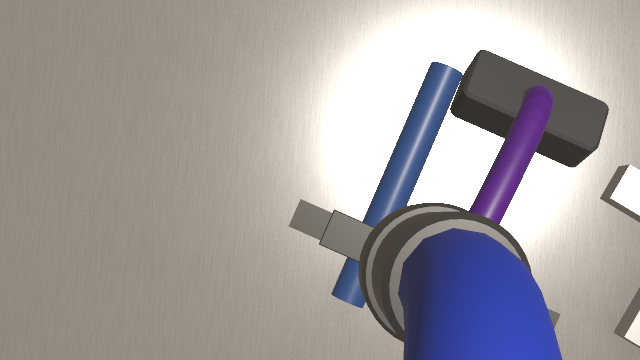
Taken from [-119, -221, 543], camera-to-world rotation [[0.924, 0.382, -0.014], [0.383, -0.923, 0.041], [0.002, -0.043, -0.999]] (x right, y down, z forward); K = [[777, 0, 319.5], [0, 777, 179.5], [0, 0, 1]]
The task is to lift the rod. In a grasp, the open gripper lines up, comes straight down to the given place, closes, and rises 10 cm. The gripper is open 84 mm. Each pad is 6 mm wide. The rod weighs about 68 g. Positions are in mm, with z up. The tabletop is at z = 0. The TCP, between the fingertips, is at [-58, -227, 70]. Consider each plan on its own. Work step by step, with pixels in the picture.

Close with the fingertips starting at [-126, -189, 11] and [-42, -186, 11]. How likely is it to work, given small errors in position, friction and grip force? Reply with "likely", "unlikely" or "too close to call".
Open fingertips: [327, 165] and [442, 208]
Their height above the table: 11 mm
Way in: clear.
The fingers overlap it by 12 mm from their tips.
Width at the pads: 23 mm
Once gripped, the pads press on it head-on.
Weight: about 68 g
Center of mass: [397, 184], 5 mm horizontally from the middle of where it's gripped
The pads can hold that.
Answer: likely

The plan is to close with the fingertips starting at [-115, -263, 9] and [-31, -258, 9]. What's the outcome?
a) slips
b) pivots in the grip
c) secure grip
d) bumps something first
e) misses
Open fingertips: [300, 271] and [417, 312]
Their height above the table: 9 mm
Way in: clear.
The fingers overlap it by 14 mm from their tips.
Width at the pads: 23 mm
Once gripped, the pads press on it head-on.
Weight: about 68 g
Center of mass: [397, 184], 78 mm horizontally from the middle of where it's gripped
The pads can hold that.
Answer: c
